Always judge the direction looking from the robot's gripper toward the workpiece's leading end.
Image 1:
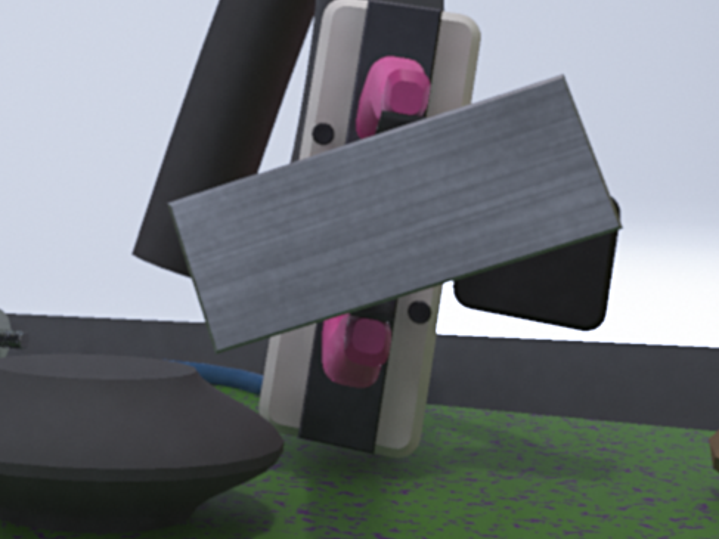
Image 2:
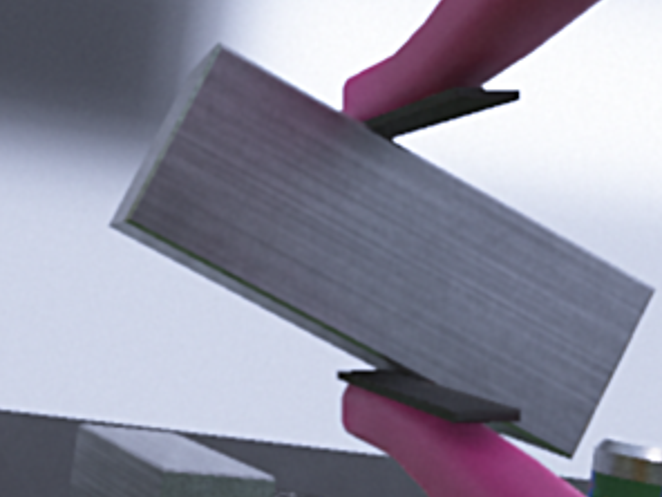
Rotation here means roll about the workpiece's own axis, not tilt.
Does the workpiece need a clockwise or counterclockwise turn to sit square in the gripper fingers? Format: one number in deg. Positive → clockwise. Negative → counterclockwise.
-28
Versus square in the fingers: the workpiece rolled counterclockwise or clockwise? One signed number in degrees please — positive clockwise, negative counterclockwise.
28
